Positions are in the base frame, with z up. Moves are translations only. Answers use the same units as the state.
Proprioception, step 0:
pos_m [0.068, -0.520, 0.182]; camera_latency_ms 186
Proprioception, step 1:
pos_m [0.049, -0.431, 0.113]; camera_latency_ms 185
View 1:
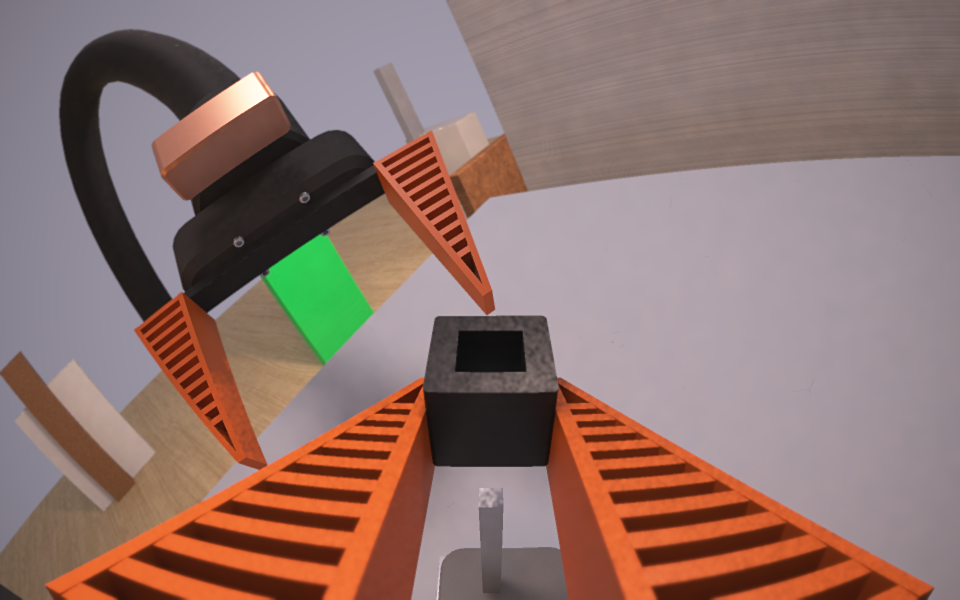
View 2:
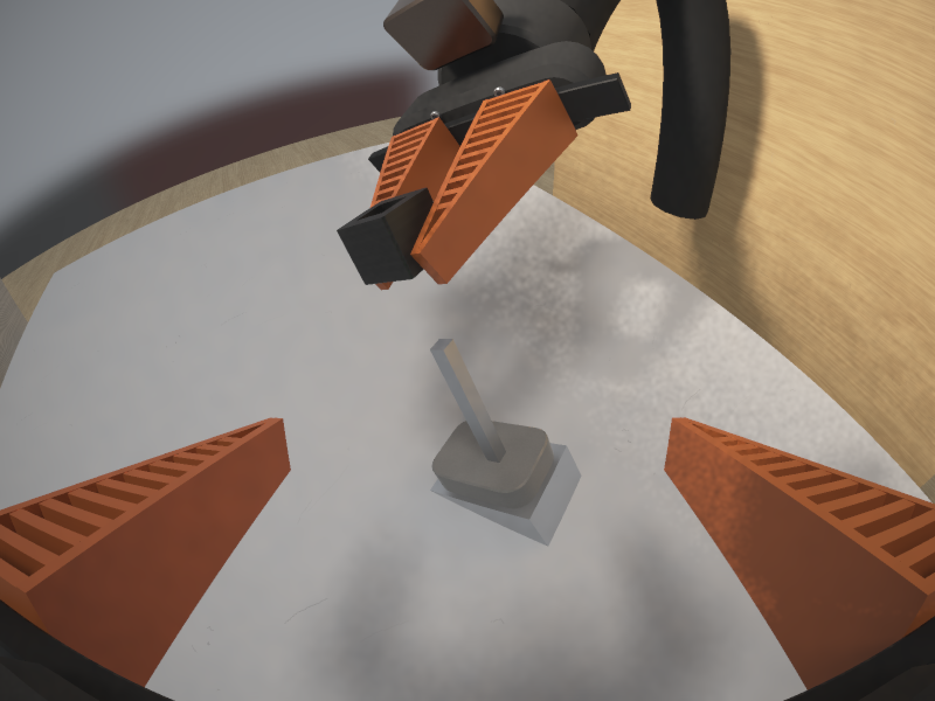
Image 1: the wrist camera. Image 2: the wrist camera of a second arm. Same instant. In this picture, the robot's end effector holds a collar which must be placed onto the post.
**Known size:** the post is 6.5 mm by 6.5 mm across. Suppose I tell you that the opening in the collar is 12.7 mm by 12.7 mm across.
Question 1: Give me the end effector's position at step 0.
[0.068, -0.520, 0.182]

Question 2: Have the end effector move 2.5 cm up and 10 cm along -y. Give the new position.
[0.049, -0.531, 0.138]
